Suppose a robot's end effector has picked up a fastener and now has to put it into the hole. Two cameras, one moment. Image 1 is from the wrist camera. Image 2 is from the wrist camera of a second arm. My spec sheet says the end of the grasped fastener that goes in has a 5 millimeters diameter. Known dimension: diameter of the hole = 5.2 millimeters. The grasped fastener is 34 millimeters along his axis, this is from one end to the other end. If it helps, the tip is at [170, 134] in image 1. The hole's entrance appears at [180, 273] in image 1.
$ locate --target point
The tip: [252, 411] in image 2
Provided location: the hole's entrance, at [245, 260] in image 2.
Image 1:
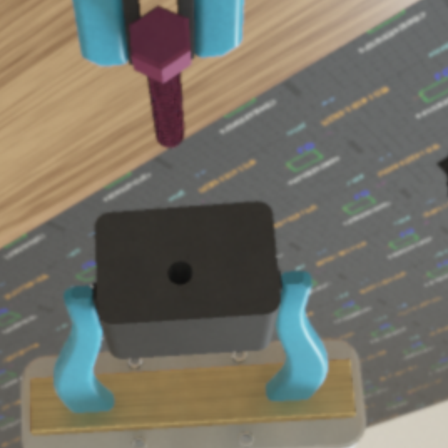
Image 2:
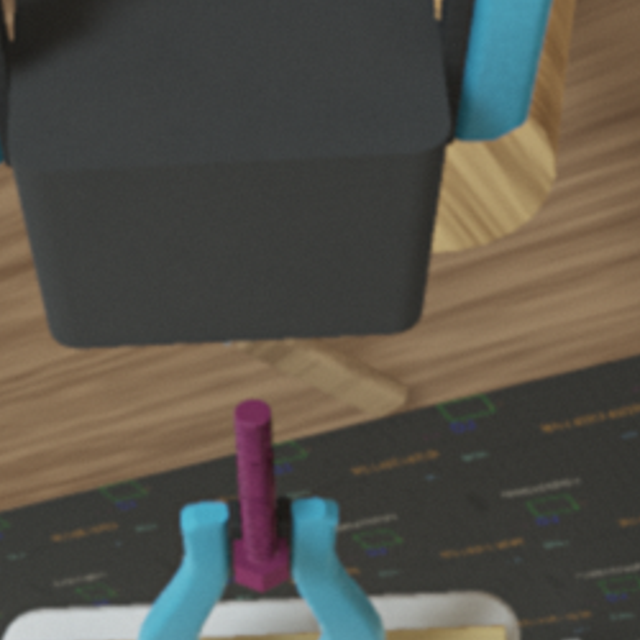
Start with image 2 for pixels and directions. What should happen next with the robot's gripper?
Swing the fastener's rear end 9 deg away from the camera, pivoting on its tip. Move the fastener 8.8 mm towards the camera. Then push it straight in.
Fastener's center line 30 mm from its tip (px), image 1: [161, 48]
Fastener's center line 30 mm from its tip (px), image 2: [261, 555]
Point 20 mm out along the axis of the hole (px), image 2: [248, 379]
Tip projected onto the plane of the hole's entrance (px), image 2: [247, 193]
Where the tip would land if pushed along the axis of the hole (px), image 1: [175, 233]
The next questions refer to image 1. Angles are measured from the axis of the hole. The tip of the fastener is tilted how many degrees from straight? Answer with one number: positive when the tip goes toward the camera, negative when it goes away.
-9°
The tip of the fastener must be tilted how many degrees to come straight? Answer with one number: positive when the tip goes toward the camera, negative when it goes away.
+9°
